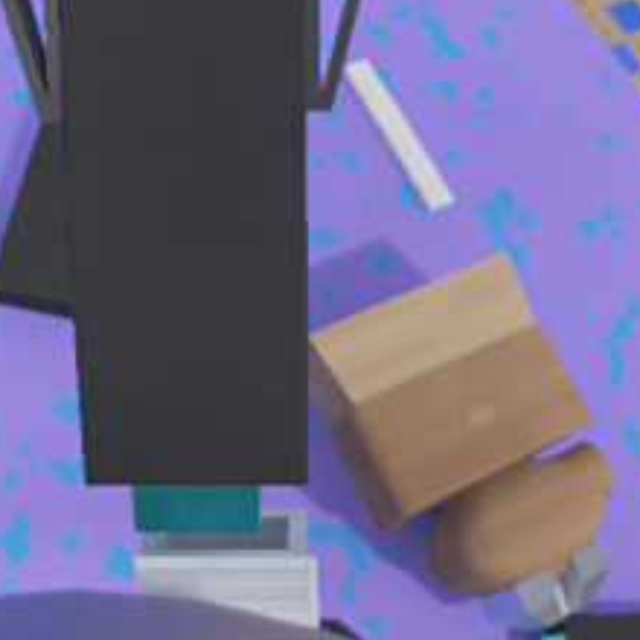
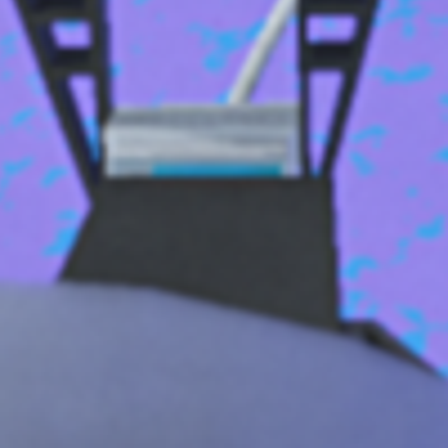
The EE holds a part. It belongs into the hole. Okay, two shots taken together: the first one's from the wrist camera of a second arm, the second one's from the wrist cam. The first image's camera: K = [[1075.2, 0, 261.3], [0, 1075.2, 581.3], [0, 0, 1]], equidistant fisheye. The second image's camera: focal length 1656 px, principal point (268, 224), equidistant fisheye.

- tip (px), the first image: (201, 517)
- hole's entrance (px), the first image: (225, 531)
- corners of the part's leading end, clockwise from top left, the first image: (150, 503), (260, 502), (256, 532), (137, 532)
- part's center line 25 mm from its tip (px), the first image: (194, 328)
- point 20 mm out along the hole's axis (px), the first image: (220, 385)
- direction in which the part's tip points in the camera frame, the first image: [0.02, 0.92, 0.40]
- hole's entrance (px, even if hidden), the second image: (200, 223)
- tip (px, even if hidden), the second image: (220, 208)
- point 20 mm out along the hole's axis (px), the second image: (189, 274)
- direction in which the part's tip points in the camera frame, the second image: [0.02, -0.29, 0.96]
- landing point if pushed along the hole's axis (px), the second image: (221, 201)
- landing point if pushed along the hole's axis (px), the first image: (202, 539)
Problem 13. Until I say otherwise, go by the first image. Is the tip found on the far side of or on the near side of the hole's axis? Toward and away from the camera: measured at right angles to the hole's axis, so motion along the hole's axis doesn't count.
near side
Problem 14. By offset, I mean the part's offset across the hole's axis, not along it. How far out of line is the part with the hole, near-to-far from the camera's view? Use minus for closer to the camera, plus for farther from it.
-2.6 mm
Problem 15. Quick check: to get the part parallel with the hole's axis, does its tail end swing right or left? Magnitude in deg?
0 deg
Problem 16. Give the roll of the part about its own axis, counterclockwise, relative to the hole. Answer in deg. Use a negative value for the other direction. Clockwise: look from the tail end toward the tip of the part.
-1
